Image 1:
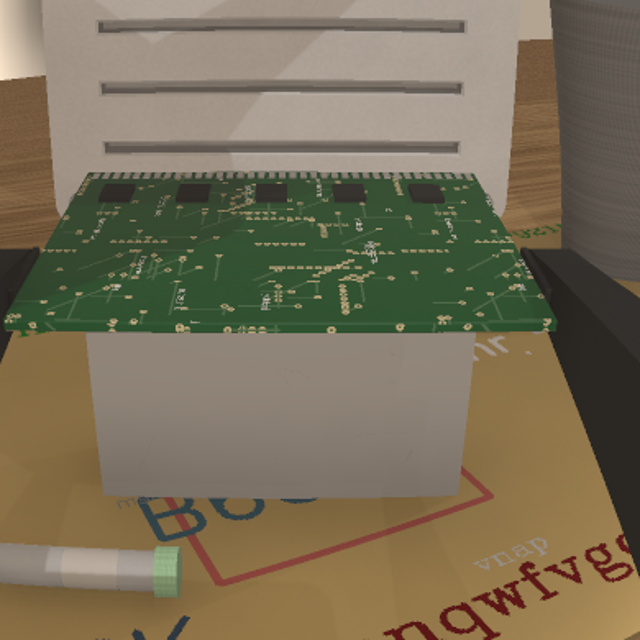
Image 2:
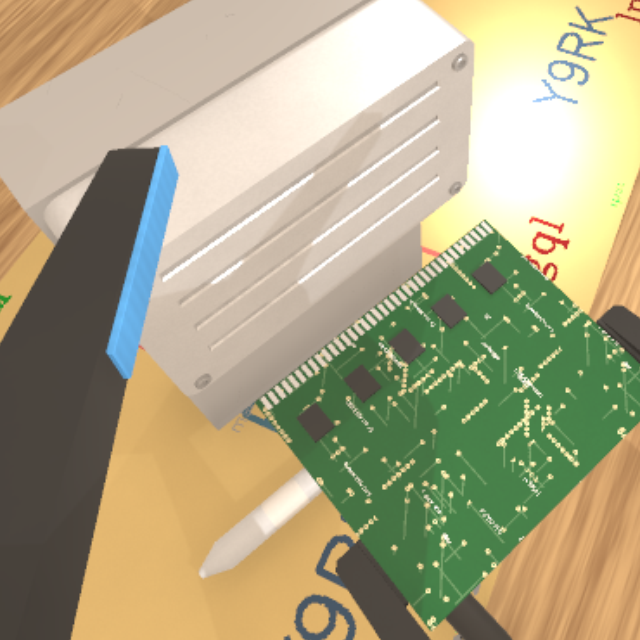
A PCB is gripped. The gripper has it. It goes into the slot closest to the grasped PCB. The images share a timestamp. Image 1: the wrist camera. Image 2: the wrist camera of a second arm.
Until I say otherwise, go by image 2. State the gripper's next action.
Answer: It's lined up and straight, so guide it straight in.
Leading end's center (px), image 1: (280, 175)
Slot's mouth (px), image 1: (281, 147)
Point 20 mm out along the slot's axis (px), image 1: (281, 177)
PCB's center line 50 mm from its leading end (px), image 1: (280, 286)
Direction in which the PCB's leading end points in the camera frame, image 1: [0.00, -0.38, 0.92]
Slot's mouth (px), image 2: (332, 256)
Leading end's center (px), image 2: (376, 305)
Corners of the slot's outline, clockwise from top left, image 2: (212, 343), (436, 175), (436, 180), (215, 346)
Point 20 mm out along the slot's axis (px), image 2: (380, 308)
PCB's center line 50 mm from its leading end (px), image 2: (516, 457)
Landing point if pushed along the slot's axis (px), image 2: (331, 256)
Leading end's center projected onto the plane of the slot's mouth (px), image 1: (280, 147)
